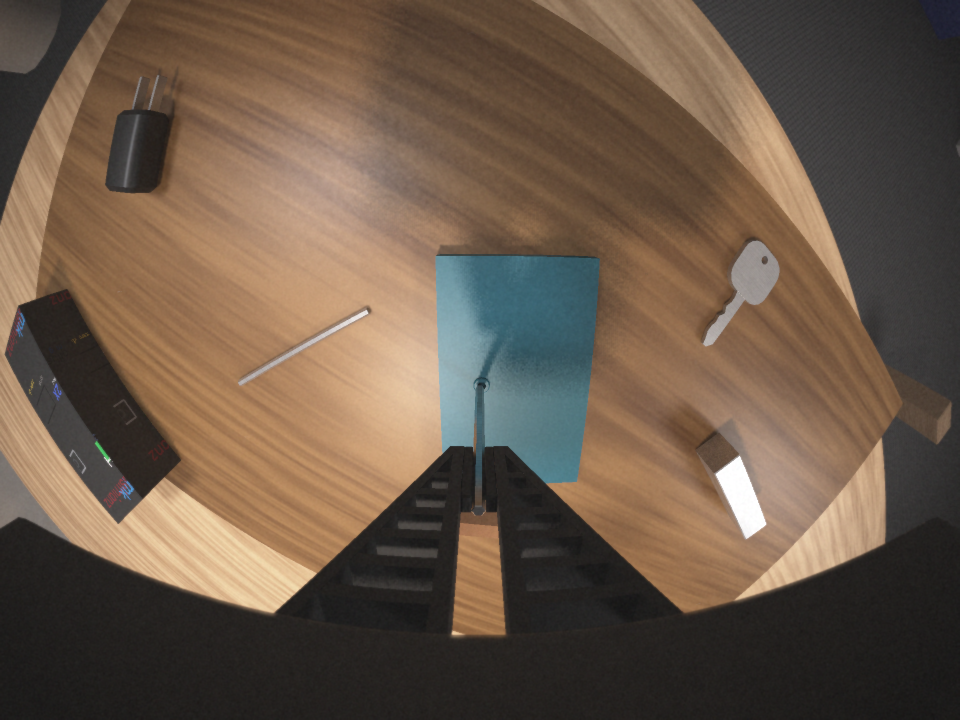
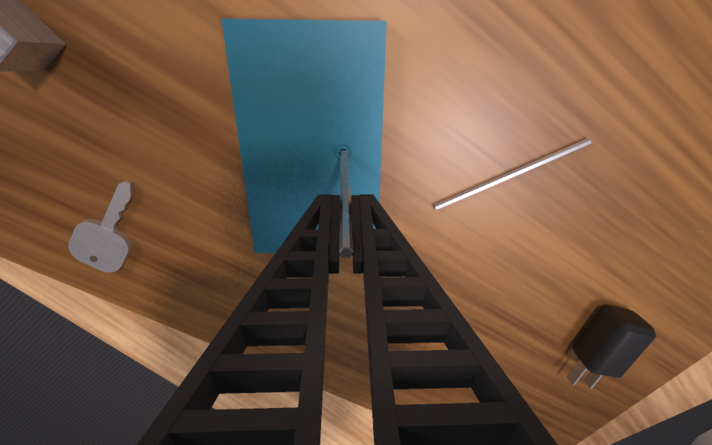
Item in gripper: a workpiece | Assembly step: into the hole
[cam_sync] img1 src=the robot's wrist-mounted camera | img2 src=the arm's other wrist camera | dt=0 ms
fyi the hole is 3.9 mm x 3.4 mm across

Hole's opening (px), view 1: x=481, y=386
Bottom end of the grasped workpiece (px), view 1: x=479, y=388
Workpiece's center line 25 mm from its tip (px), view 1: x=479, y=415
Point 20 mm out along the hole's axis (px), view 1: x=481, y=408
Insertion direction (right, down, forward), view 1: [0.00, -0.33, 0.95]
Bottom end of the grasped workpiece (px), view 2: x=344, y=153
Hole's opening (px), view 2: x=342, y=152
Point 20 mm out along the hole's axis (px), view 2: x=342, y=165
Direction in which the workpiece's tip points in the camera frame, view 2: [-0.04, -0.47, 0.88]
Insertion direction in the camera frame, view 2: [-0.03, -0.43, 0.90]
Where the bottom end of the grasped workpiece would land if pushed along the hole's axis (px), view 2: x=344, y=152
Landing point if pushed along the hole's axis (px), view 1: x=479, y=386
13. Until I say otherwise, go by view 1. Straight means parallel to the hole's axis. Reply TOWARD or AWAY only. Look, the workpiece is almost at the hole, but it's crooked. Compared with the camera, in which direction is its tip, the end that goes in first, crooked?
AWAY
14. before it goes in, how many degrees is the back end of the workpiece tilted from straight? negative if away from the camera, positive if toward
+2.7°
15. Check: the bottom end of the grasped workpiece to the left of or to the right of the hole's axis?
Left
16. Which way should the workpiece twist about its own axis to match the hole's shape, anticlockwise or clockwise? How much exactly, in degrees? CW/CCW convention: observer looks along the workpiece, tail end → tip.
Hard to tell from this view: somewhere between 27.0° clockwise and 4.0° anticlockwise. A closer look or another angle would help.
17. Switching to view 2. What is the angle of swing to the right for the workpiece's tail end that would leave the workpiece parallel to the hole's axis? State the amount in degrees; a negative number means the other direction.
-0.3
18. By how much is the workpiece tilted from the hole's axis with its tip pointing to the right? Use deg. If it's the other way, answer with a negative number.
-0.3
